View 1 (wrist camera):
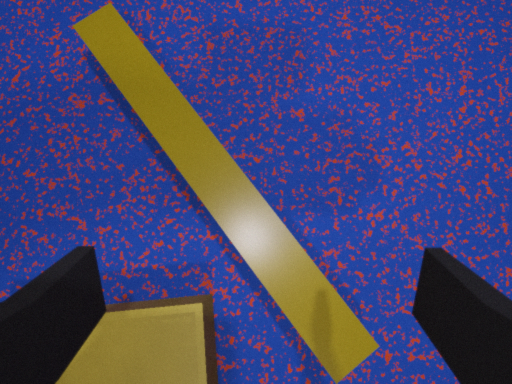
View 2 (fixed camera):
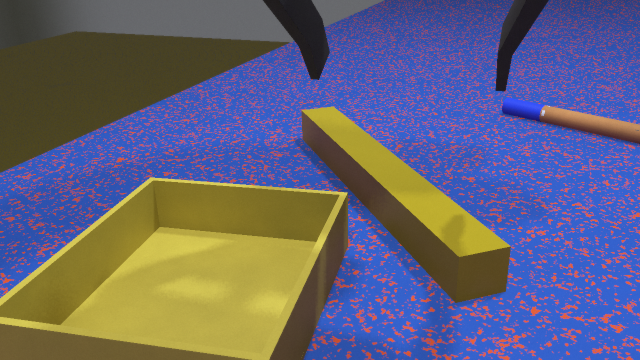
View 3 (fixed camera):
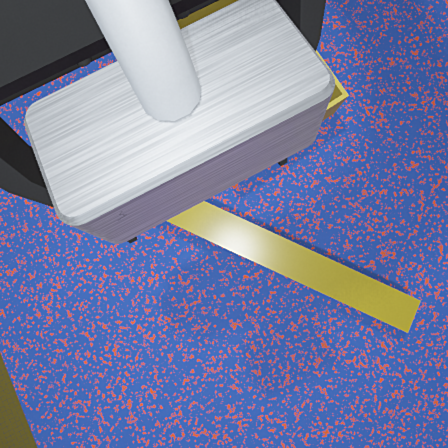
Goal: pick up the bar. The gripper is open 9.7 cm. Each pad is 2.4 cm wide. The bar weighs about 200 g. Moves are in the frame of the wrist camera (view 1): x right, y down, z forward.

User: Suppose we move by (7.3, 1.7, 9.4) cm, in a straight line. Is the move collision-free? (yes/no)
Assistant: no
